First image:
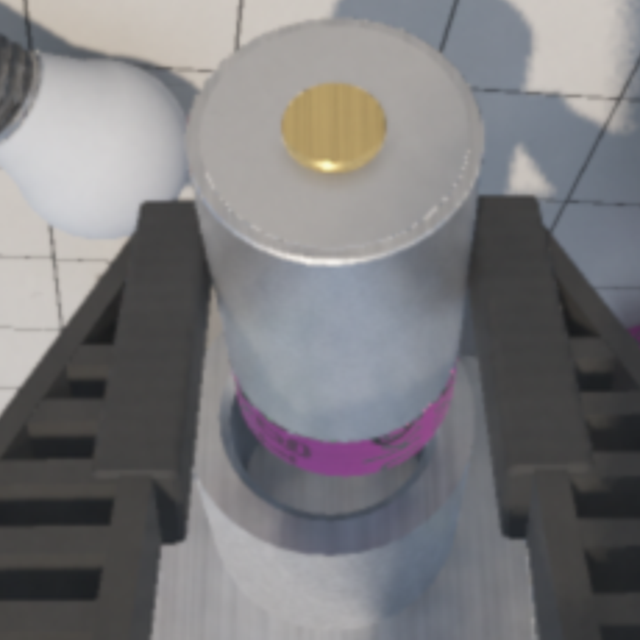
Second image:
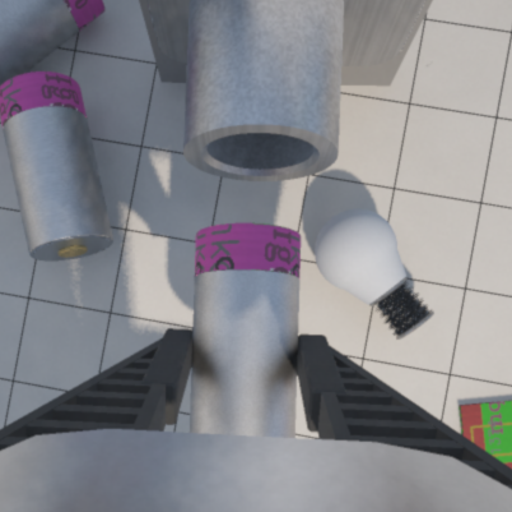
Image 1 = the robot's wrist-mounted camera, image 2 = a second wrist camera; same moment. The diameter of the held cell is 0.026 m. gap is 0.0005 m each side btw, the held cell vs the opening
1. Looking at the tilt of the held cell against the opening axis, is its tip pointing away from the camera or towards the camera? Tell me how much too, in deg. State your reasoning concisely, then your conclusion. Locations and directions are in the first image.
Tip at x=344, y=374
50 mm back along its center line: x=334, y=131
If it were straight, that would be at x=338, y=131
The difference has a component of 0.1 px away from the camera
At about 9.47 px/mm, that's 0.1 / 9.47 = 0.0 mm
Its rear end leans asin(0.0 / 50) = 0° that way
Answer: 0°
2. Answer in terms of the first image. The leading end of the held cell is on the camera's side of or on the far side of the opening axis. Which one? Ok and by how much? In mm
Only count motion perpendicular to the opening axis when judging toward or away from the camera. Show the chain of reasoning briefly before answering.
The first image: tip at x=344, y=374, opening at x=329, y=413
The second image: tip at x=248, y=235, opening at x=260, y=156
Let g be the gap along the axis, d the offset away from the first image's camera, and s the offset to the right in the first image
s ≈ 2.1 mm
In the first image it looks 4.6 mm out along the axis: 0.39 g + 0.92 d - 0.01 s = 4.6
In the second image it looks 18.4 mm out along the axis: 0.94 g + 0.35 d = 18.4
Solving: g = 21.0 mm, d = -3.9 mm
Answer: camera's side, 3.9 mm
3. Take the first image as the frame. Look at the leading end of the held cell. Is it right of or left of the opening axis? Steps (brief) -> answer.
Tip at x=344, y=374, opening at x=329, y=413
Gap along the axis ≈ 21.1 mm
Pushed straight in, it lands at x=346, y=441
Its miss has a component of 15.7 px right
Scale that way ≈ 7.49 px/mm
Offset = 15.7 / 7.49 = 2.1 mm
Answer: right
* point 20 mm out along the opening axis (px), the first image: x=326, y=348
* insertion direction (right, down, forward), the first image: [0.02, 0.50, 0.86]
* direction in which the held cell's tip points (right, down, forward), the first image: [0.03, 0.50, 0.86]
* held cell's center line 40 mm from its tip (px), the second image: x=243, y=397
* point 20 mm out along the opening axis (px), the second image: x=256, y=235
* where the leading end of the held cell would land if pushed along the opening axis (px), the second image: x=251, y=150
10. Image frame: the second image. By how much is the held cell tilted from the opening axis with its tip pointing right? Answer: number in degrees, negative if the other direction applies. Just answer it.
0
